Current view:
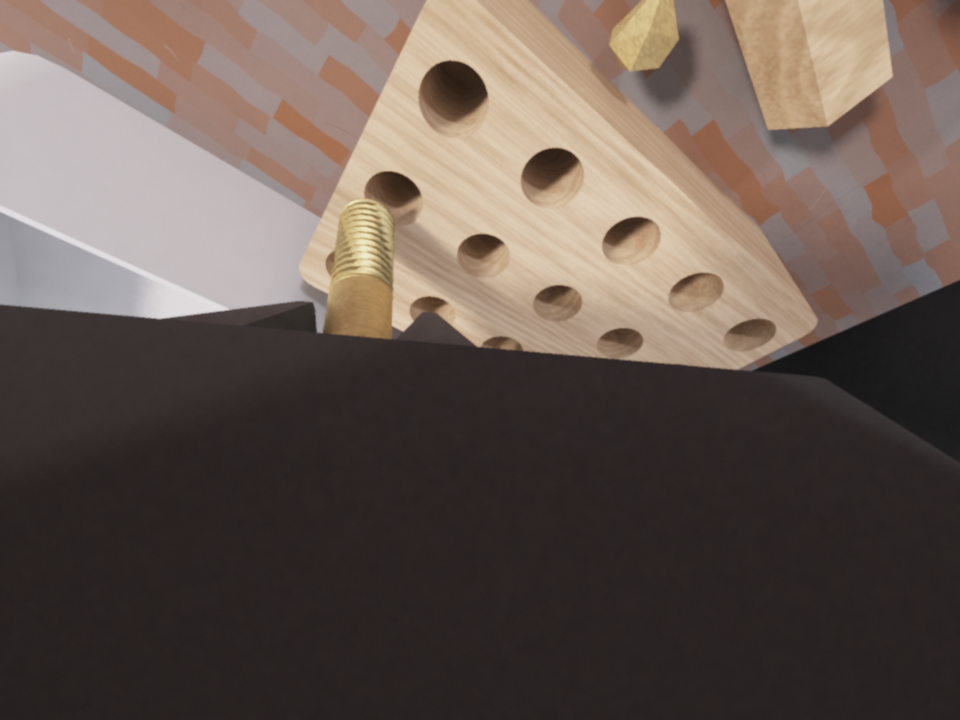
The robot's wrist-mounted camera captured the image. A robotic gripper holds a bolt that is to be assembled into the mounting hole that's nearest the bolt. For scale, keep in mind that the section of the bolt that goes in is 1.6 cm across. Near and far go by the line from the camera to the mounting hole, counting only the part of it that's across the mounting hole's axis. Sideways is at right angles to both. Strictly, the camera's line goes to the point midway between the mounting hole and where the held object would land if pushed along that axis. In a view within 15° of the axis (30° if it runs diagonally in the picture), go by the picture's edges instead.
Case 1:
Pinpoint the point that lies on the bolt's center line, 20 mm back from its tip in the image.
(363, 268)
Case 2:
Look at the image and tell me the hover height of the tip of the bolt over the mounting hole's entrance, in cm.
0.44
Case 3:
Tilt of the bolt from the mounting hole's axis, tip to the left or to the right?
Left
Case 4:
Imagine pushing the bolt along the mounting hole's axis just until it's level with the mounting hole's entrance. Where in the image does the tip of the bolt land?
(371, 212)
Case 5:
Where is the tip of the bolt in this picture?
(368, 220)
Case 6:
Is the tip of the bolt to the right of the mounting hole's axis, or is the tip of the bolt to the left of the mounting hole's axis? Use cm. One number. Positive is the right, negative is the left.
-0.44
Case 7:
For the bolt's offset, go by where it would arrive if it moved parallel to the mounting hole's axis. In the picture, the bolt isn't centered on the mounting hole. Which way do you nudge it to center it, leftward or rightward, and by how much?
Rightward, 4.4 mm
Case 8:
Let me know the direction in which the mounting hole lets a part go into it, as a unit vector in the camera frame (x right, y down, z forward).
[0.07, -0.76, 0.65]
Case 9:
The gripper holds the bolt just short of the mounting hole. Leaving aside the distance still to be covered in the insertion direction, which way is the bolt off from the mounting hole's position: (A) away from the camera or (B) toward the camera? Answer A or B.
A
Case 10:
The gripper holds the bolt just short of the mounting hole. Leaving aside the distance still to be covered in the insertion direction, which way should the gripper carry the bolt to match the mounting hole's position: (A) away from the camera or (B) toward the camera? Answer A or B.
B
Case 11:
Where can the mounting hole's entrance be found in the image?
(393, 199)
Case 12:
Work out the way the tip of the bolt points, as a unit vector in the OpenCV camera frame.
[-0.09, -0.81, 0.58]
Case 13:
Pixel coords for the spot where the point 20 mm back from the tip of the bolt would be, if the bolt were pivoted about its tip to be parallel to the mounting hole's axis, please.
(350, 262)
